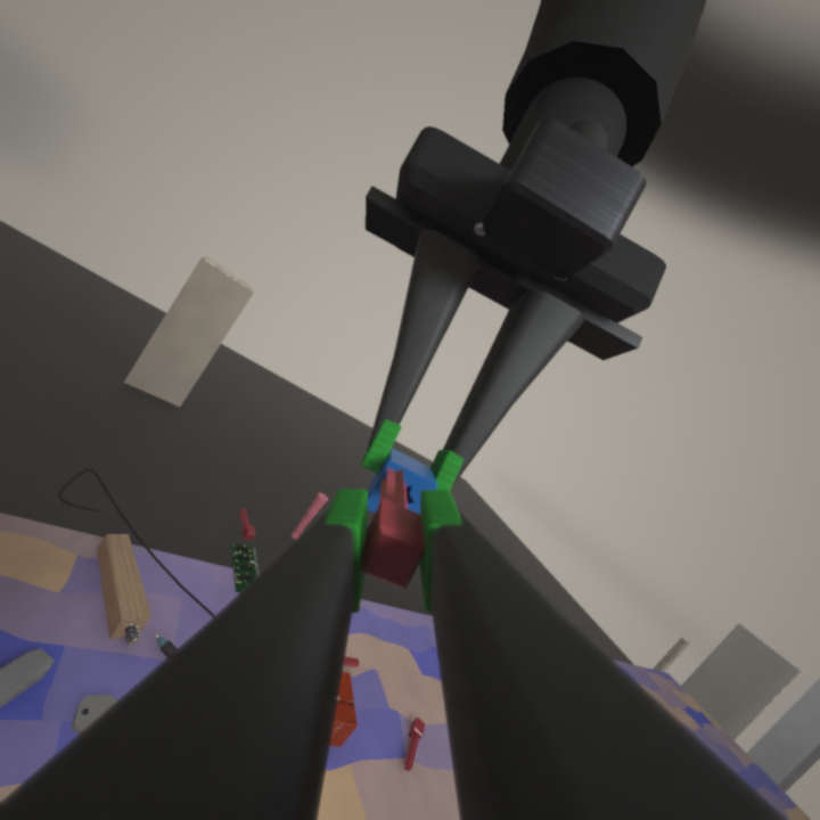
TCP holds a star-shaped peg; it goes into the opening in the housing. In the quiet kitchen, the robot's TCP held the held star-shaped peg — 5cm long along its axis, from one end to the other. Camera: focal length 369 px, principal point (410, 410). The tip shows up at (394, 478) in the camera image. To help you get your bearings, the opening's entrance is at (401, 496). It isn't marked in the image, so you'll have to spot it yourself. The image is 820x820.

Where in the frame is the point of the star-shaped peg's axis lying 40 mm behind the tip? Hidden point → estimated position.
(393, 536)
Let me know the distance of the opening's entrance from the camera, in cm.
12.7 cm
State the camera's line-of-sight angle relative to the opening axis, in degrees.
18°
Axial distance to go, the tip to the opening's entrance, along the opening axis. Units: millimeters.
2.5 mm
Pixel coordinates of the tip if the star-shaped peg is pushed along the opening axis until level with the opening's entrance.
(394, 476)
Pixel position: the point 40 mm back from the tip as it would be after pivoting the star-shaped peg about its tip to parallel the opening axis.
(394, 526)
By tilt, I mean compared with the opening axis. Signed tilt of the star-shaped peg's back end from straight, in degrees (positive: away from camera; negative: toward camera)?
+3°
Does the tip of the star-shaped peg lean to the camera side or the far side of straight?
It leans to the camera side, by 3°.
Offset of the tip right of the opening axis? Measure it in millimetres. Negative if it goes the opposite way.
-2.1
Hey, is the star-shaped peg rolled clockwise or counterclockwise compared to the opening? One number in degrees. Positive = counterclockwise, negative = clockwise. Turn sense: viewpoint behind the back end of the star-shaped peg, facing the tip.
2
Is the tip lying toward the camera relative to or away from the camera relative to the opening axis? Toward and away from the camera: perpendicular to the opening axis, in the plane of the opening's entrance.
toward
